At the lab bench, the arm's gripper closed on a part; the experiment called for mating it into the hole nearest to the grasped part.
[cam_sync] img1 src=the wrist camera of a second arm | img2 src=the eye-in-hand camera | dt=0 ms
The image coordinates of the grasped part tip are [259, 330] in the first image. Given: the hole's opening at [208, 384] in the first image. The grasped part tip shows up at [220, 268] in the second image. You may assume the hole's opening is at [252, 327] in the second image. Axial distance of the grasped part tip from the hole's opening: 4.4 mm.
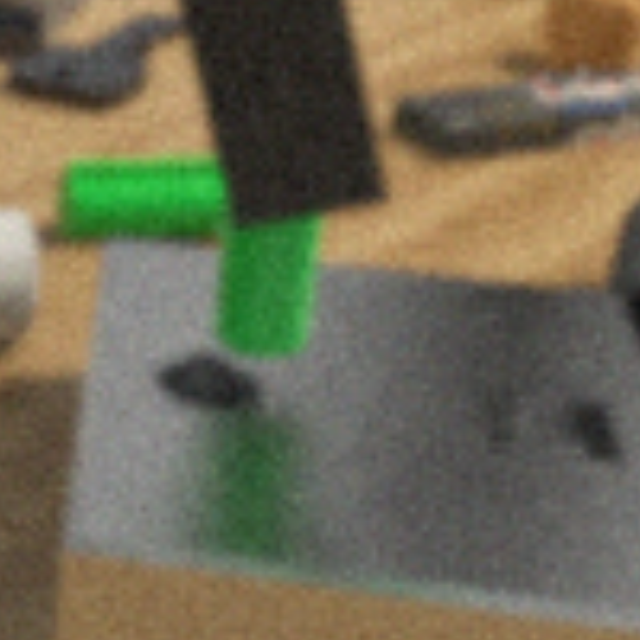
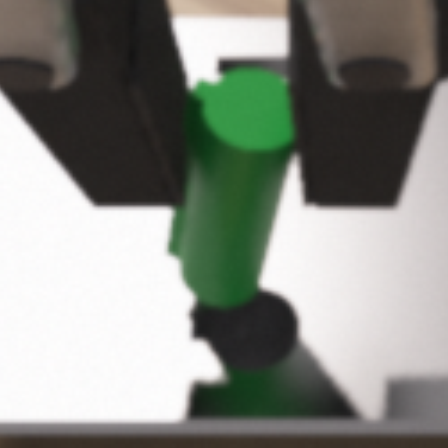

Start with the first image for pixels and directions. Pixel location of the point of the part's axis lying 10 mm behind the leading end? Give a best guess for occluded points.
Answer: [270, 238]

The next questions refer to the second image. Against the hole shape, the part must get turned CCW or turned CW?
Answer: CCW

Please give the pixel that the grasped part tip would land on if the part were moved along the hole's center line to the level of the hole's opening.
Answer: [224, 292]

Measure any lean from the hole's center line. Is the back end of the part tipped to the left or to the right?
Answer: right

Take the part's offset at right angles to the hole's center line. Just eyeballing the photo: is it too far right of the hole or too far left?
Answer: It's too far left.

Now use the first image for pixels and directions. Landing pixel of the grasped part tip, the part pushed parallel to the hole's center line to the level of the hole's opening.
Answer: [253, 374]

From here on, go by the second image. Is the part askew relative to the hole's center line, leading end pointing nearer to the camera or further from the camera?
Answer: further

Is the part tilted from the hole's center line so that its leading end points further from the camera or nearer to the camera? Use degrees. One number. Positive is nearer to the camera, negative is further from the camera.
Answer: -2

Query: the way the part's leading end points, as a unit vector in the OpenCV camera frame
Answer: [-0.17, 0.57, 0.80]

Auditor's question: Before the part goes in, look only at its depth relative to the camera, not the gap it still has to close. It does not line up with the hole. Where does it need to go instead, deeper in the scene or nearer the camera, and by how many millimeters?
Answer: Nearer the camera, 4.4 mm

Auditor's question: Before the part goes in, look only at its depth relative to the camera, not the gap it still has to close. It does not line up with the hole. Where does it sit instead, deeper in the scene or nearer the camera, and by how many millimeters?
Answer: Deeper in the scene, 4.4 mm

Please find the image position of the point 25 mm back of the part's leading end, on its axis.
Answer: [252, 117]

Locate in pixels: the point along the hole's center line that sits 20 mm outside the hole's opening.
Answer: [239, 213]

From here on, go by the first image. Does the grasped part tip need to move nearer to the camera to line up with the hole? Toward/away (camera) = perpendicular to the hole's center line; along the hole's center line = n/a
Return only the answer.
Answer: yes

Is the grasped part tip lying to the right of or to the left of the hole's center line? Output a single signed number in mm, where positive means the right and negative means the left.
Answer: 3.8

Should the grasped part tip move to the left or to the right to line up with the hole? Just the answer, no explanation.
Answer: left
